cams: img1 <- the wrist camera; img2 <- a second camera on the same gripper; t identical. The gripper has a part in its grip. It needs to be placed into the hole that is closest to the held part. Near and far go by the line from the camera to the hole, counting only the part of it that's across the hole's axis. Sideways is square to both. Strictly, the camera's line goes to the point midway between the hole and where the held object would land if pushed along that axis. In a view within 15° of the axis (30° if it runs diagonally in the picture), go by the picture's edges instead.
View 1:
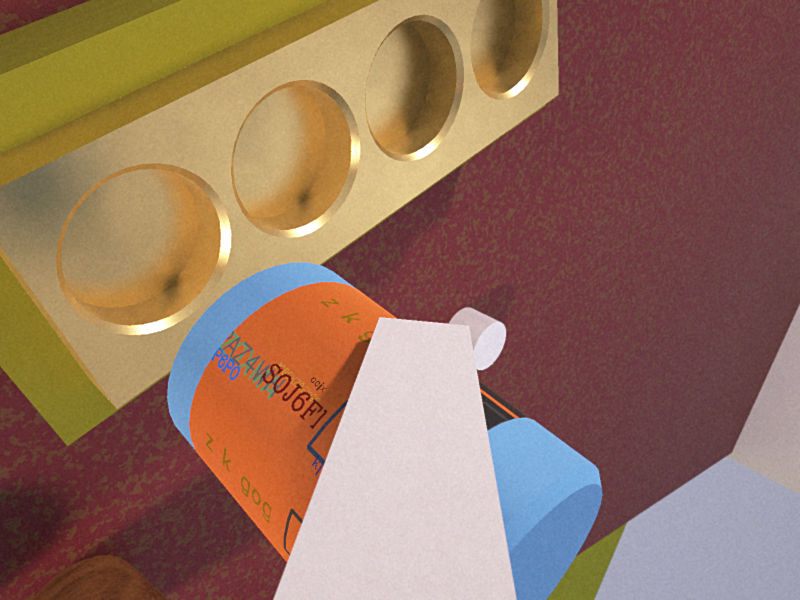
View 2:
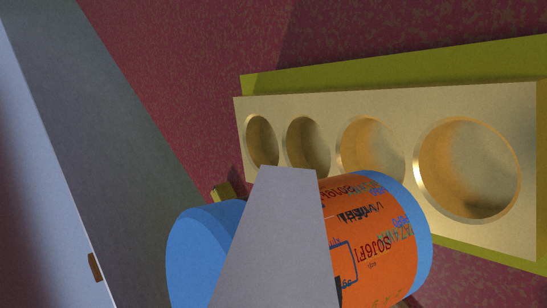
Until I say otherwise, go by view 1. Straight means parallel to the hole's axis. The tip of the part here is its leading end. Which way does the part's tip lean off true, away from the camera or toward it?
Toward
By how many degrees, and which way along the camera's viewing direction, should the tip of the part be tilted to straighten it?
4.9° away from the camera
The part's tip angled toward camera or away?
toward
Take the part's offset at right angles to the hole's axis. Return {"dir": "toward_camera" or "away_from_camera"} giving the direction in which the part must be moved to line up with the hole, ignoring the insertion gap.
{"dir": "away_from_camera"}
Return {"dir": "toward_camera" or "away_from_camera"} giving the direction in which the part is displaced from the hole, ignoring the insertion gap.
{"dir": "toward_camera"}
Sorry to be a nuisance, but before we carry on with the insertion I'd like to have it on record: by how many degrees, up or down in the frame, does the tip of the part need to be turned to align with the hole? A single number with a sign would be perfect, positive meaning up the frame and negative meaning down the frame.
-5.4°
